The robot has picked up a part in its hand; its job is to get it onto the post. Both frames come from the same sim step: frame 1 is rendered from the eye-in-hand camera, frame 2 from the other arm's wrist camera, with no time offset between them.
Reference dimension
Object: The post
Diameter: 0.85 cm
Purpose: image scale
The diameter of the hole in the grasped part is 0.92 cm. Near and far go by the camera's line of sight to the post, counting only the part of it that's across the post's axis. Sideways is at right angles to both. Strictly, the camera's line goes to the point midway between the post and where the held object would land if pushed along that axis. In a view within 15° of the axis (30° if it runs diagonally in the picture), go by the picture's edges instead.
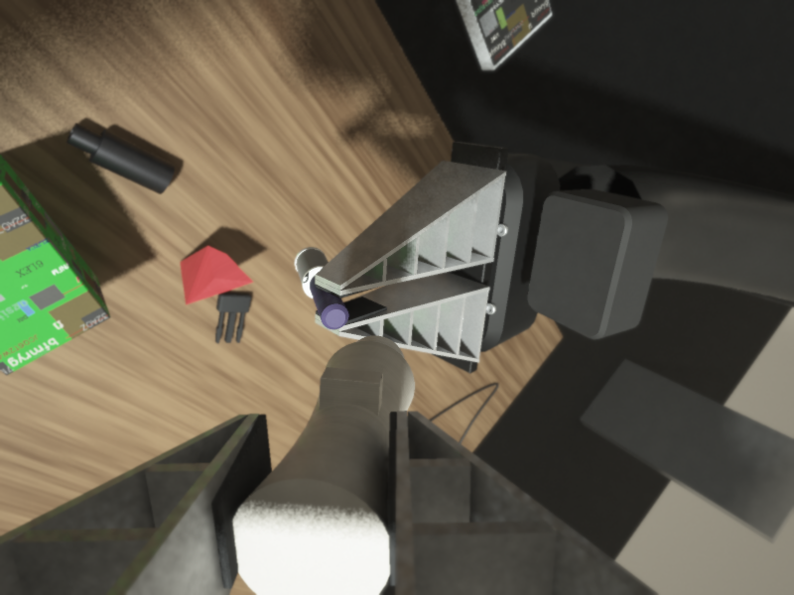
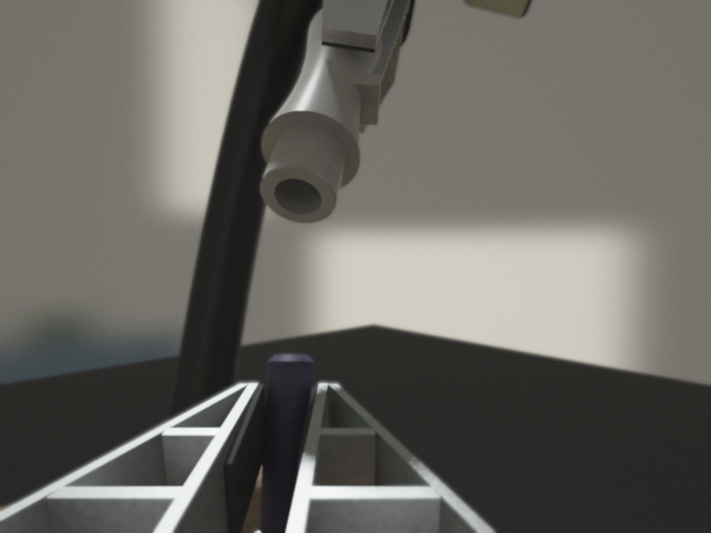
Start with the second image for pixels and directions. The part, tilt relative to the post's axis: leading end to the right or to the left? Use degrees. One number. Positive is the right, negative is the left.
-10
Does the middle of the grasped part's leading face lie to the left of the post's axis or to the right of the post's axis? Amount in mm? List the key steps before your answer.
Leading end at [297, 197], post at [291, 355]
Gap along the axis ≈ 29.4 mm
Pushed straight on, it lands at [292, 353]
Its miss has a component of 0.6 px to the right
Scale that way ≈ 5.64 px/mm
Offset = 0.6 / 5.64 = 0.1 mm
Answer: right, 0.1 mm
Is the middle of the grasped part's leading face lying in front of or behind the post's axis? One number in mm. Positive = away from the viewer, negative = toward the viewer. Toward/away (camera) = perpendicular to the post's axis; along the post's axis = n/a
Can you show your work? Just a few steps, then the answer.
The second image: leading end at [297, 197], post at [291, 355]
The first image: leading end at [376, 363], post at [335, 318]
Let g be the gap along the axis, d the offset away from the second image's camera, and s the offset to the right in the second image
s ≈ 0.1 mm
In the second image it looks 29.7 mm out along the axis: 1.0 g - 0.06 d = 29.7
In the first image it looks 4.7 mm across the axis (right is positive): -0.97 d + 0.24 s = 4.7
Solving: g = 29.4 mm, d = -4.8 mm
Answer: -4.8
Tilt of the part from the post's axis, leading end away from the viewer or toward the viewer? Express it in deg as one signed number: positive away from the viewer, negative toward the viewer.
-22
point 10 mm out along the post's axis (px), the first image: [342, 333]
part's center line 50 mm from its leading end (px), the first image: [332, 487]
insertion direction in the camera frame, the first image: [-0.29, -0.38, 0.88]
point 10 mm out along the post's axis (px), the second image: [293, 301]
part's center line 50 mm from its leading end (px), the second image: [337, 66]
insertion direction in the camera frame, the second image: [0.00, 0.96, -0.26]
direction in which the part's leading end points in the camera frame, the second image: [-0.13, 0.78, -0.61]
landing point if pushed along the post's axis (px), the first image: [351, 315]
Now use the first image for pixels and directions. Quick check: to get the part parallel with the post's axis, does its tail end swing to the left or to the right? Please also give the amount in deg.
right, 17 degrees
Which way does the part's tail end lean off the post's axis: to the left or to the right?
left
